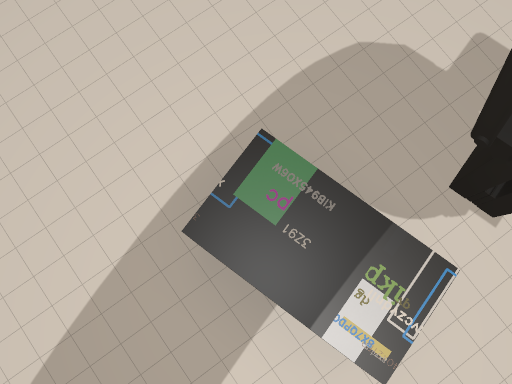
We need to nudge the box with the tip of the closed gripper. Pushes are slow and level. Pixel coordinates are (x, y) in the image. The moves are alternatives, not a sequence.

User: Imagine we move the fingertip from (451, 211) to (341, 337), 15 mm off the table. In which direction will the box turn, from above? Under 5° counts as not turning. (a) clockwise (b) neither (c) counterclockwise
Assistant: a

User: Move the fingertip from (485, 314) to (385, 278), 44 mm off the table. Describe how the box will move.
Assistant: It slides along with almost no turn.

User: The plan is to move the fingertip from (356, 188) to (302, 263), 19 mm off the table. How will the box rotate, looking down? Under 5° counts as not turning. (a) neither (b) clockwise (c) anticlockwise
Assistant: a
